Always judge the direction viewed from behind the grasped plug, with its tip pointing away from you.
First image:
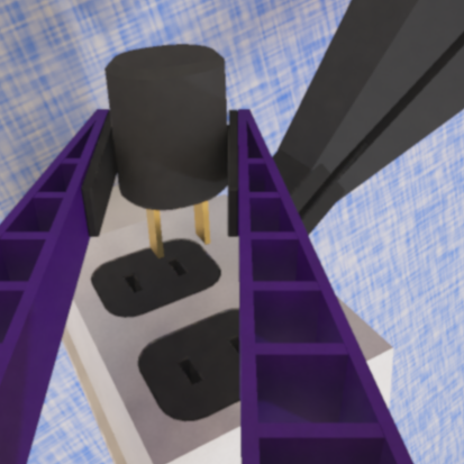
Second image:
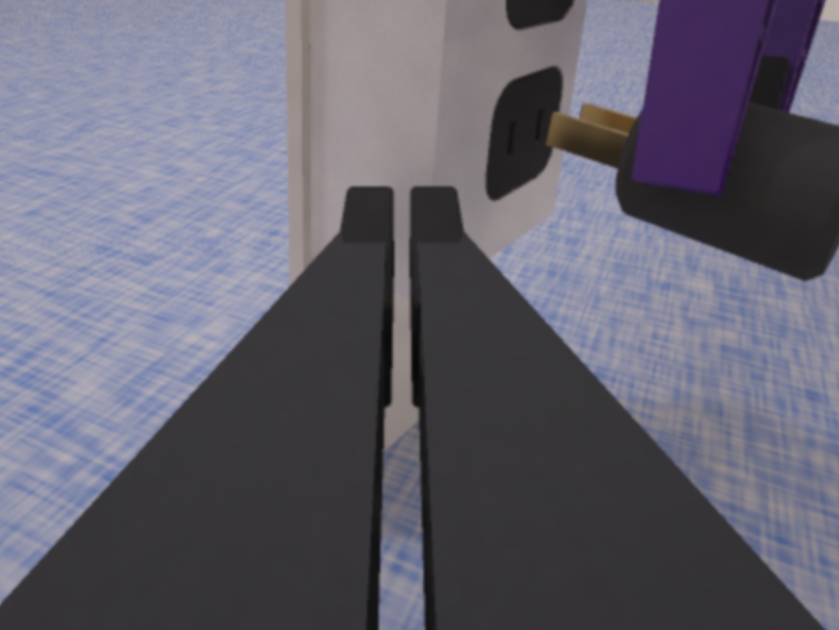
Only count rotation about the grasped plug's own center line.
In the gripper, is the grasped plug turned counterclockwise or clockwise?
counterclockwise
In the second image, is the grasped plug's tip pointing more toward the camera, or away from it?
away
